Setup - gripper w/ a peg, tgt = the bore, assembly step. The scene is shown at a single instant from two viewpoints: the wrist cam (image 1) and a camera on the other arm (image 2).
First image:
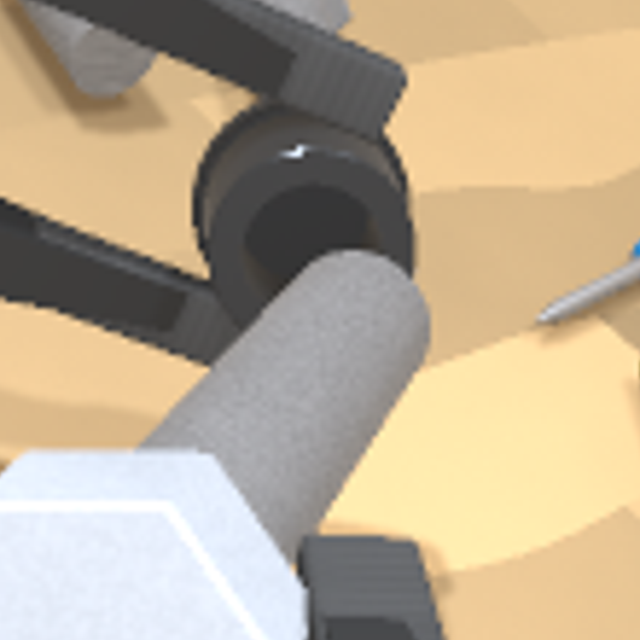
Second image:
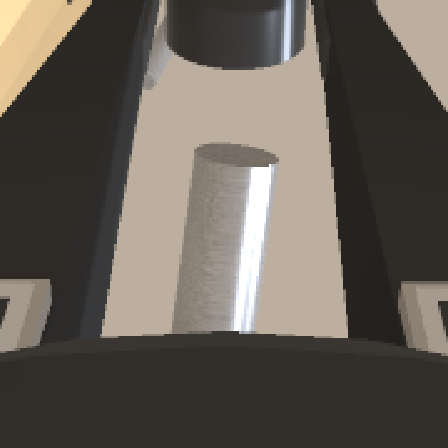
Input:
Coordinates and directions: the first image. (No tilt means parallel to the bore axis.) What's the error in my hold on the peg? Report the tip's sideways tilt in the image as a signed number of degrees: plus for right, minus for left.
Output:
17°

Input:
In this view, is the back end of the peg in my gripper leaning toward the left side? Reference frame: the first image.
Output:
Yes

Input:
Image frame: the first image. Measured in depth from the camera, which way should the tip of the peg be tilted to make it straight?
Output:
Toward the camera

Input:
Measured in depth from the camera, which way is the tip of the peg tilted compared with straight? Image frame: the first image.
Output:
Away from the camera

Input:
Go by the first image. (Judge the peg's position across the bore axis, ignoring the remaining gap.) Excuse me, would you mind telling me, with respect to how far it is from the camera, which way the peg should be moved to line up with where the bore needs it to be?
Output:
Nearer the camera

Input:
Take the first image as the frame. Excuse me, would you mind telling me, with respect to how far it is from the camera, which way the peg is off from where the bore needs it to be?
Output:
Too far from the camera

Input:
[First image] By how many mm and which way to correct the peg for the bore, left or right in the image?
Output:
3 mm left
